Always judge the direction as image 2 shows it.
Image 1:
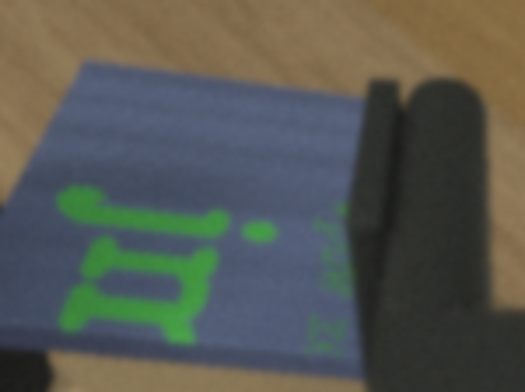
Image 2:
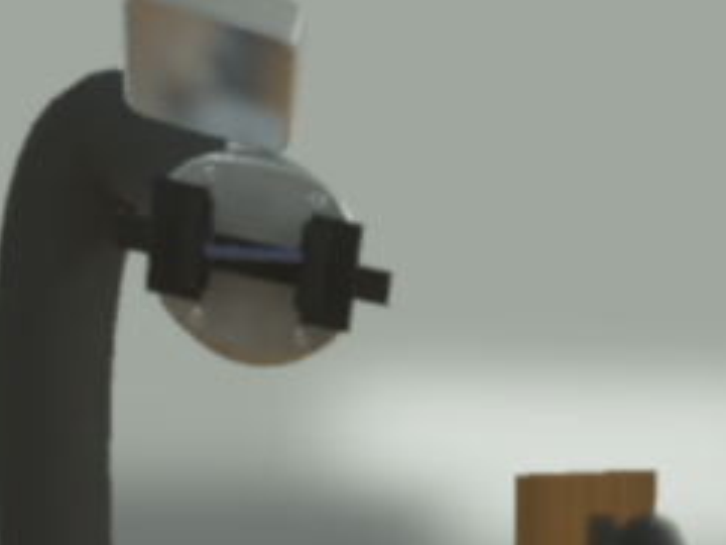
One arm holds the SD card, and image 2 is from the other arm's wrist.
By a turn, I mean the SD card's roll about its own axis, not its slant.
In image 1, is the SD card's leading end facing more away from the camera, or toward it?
away

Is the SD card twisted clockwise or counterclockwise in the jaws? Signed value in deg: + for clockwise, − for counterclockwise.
-9.3

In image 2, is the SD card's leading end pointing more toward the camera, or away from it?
toward

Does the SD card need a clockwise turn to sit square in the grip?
yes
